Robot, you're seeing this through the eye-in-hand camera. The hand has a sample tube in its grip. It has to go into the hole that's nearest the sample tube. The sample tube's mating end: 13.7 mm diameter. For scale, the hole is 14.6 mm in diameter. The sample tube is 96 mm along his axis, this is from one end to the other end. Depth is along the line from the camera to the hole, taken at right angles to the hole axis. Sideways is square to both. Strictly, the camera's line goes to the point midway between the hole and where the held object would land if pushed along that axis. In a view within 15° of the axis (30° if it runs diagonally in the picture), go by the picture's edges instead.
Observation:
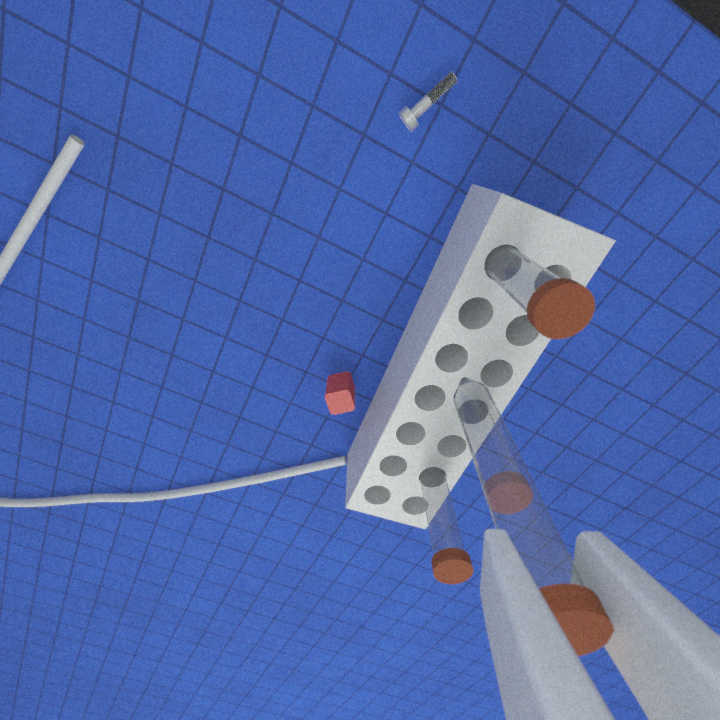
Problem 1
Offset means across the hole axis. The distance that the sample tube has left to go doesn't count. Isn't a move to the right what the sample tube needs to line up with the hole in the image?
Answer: No
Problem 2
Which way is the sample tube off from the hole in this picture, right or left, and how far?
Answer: Right, 1.3 mm
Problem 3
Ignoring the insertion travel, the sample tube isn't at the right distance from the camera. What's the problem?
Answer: It's too far from the camera.
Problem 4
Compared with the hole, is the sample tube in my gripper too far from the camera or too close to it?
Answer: It's too far from the camera.
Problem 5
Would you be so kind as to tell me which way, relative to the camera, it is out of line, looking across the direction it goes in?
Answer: Away from the camera
